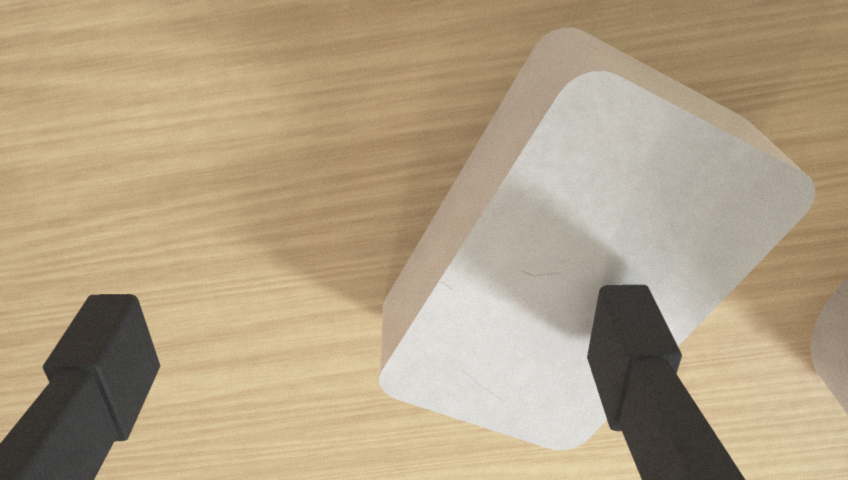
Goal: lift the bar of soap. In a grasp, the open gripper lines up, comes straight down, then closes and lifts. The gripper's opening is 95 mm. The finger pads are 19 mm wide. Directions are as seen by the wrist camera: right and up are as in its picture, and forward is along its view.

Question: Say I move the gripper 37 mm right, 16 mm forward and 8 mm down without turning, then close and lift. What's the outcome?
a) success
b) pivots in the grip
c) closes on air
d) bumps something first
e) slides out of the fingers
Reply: a

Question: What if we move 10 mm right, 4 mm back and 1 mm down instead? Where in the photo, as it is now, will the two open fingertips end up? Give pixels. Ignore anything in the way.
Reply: (189, 338) and (644, 330)

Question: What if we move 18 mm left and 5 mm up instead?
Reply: (65, 309) and (508, 300)

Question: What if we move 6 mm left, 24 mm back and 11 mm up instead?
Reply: (62, 290) and (596, 281)

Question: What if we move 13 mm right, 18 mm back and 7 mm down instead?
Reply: (177, 383) and (685, 373)
